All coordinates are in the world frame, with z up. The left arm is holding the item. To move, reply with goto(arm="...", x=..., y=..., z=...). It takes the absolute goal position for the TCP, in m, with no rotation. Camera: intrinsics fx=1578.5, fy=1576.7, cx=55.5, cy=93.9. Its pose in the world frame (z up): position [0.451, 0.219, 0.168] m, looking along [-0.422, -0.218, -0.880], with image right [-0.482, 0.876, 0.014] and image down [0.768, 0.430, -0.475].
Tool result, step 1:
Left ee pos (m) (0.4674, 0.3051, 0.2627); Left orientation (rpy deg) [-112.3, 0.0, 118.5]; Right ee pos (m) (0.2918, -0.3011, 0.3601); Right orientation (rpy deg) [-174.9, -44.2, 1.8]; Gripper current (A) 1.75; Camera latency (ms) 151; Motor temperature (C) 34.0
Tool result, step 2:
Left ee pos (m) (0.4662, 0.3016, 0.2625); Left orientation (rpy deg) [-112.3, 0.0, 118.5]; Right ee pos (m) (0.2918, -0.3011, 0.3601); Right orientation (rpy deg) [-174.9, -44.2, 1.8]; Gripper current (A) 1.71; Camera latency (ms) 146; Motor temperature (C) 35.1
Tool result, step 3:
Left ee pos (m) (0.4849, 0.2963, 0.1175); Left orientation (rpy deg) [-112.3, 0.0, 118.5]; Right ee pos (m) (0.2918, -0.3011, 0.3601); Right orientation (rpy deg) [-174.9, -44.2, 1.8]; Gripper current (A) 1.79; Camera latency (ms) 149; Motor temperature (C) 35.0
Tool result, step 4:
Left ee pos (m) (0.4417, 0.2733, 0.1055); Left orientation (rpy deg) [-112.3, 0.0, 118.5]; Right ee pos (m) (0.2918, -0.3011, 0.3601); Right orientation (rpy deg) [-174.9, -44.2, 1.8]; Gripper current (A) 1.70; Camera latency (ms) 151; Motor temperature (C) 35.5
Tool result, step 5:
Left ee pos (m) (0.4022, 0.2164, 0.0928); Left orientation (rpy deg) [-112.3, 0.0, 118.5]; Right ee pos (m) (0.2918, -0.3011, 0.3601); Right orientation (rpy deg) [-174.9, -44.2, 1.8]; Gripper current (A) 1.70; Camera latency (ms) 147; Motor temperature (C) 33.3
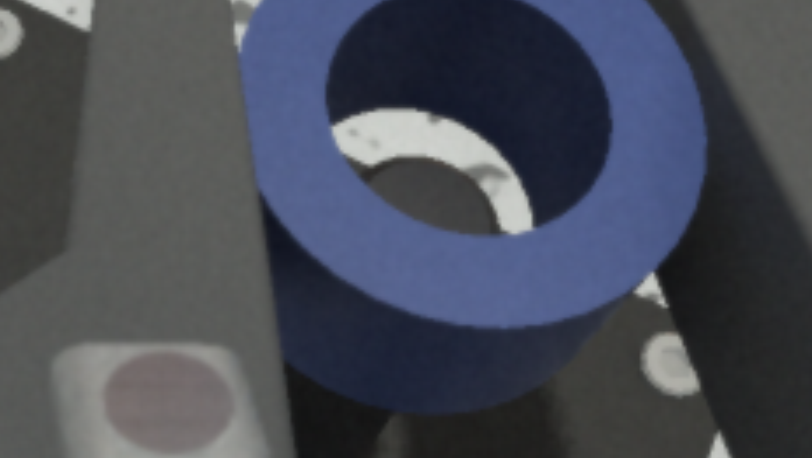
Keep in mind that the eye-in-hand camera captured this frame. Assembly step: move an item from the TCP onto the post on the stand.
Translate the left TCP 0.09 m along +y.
goto(arm="left", x=0.4022, y=0.3064, z=0.0928)
